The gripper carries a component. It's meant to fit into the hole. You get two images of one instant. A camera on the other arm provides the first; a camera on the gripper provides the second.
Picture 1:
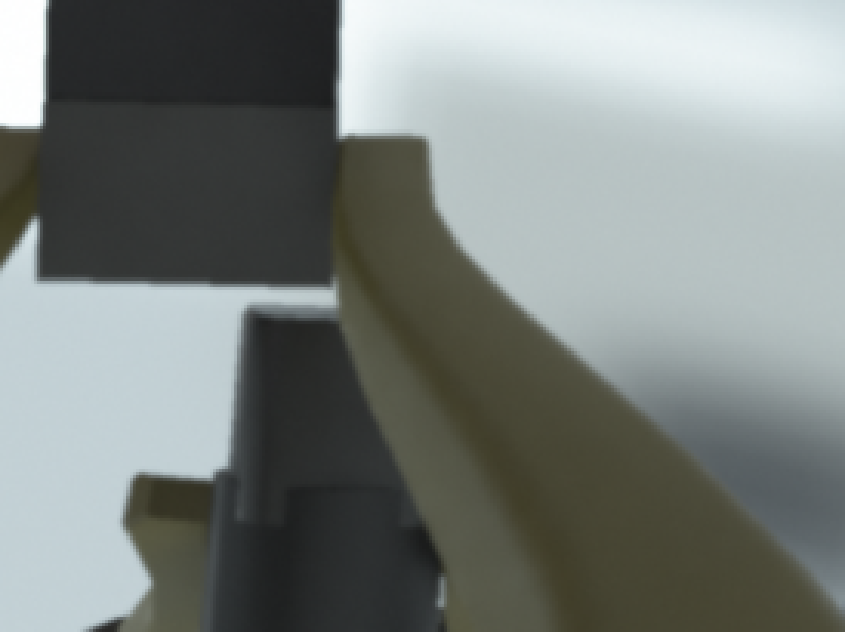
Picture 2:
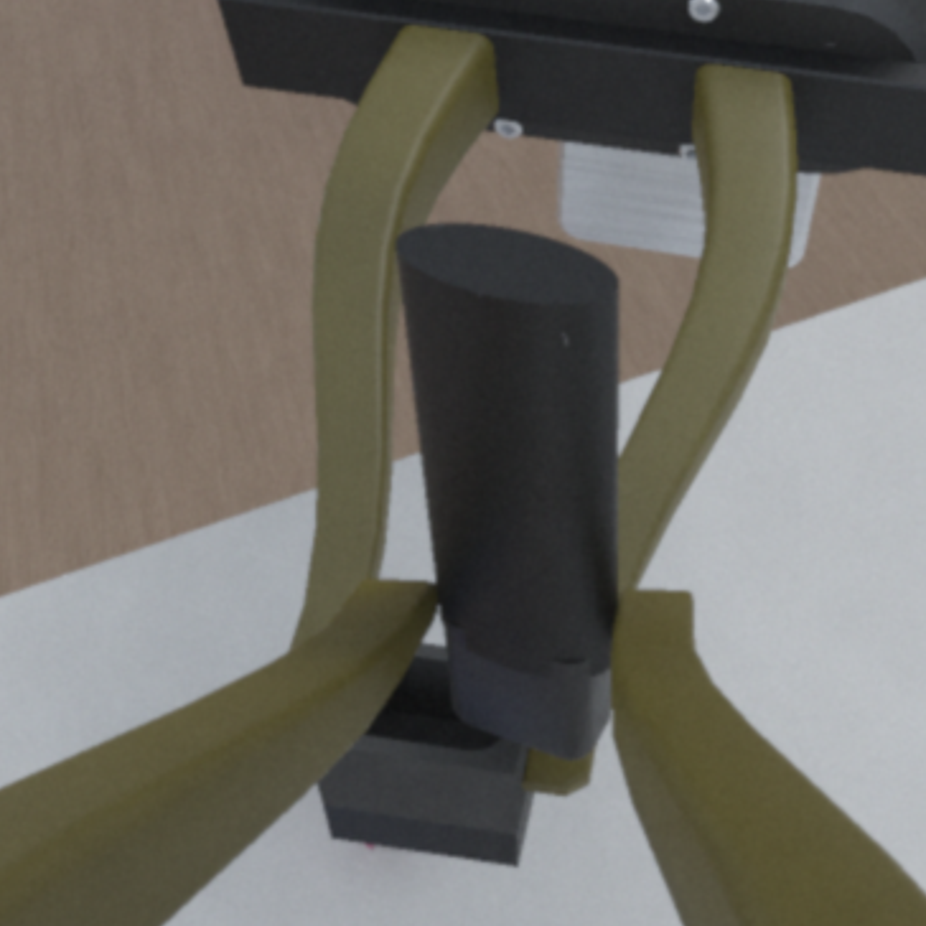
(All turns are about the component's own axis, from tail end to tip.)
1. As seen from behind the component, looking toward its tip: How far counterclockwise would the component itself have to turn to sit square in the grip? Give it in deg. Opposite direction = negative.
21
